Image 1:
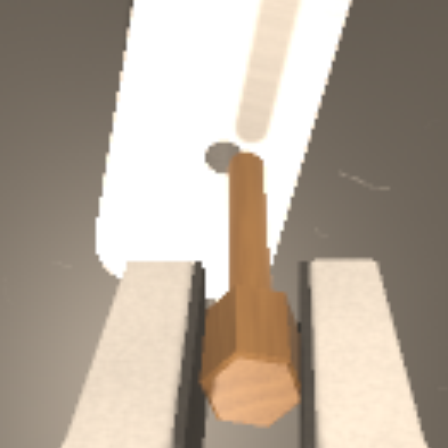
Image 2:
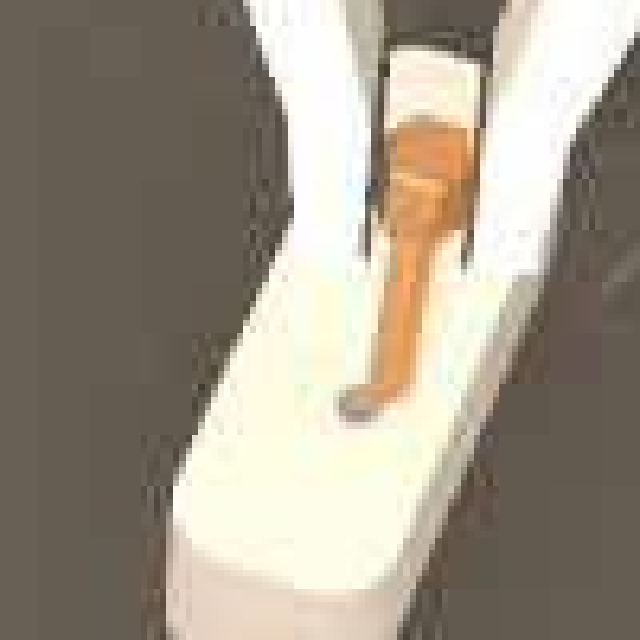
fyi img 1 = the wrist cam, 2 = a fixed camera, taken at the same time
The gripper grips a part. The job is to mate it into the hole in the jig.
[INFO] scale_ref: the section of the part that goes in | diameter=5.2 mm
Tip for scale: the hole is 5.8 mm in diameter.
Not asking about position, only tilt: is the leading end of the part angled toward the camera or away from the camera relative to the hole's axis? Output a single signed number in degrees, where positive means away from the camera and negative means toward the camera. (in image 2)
-1

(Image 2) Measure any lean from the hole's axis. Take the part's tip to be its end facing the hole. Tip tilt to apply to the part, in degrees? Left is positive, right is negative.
-2°

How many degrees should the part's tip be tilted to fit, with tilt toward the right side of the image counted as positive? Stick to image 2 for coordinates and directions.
2°

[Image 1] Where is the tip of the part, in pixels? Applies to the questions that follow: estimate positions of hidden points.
[246, 165]

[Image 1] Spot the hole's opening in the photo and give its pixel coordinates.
[224, 157]

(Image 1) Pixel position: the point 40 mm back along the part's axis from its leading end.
[251, 336]

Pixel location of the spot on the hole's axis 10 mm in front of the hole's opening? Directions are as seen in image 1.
[222, 192]

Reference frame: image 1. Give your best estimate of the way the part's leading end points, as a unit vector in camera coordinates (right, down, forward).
[-0.04, -0.58, 0.82]

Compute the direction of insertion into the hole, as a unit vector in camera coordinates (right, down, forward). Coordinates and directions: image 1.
[-0.01, -0.59, 0.80]

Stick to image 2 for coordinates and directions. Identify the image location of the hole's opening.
[358, 405]

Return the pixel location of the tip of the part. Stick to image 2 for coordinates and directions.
[388, 387]

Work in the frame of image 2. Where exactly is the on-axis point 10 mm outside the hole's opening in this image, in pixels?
[363, 361]

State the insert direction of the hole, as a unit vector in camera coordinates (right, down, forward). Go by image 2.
[0.04, 0.56, 0.83]

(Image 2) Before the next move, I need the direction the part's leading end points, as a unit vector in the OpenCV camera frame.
[0.01, 0.57, 0.82]

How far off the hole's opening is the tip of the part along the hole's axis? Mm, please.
3.6 mm

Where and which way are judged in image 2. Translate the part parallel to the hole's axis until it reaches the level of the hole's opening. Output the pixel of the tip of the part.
[386, 403]

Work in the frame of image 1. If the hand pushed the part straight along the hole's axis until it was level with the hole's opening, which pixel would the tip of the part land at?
[246, 153]

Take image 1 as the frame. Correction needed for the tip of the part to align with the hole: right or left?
Left
